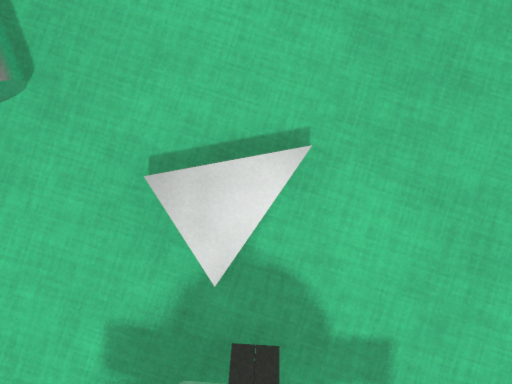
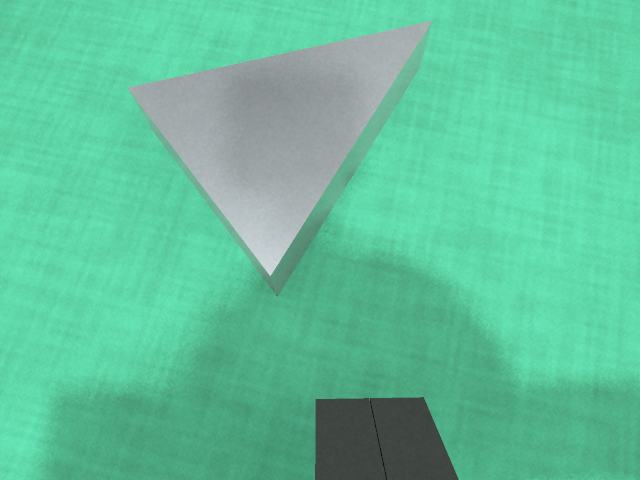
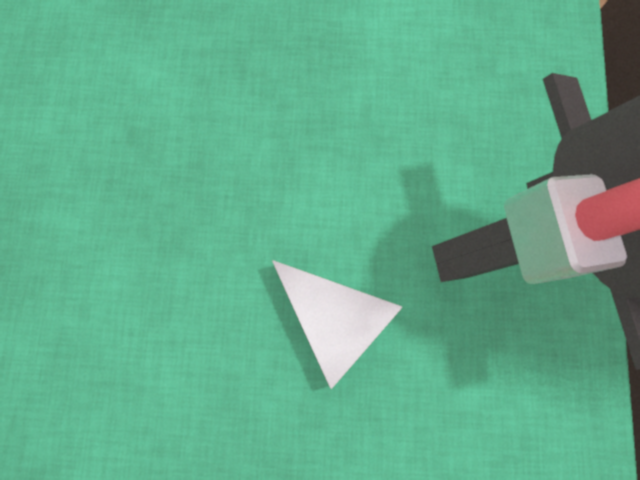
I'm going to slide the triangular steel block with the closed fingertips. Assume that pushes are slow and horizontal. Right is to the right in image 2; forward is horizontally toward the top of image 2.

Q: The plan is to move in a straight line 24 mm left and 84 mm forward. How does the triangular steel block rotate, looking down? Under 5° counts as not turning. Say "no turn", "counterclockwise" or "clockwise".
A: clockwise

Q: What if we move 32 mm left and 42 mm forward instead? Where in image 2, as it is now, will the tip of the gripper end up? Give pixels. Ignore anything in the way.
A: [226, 255]
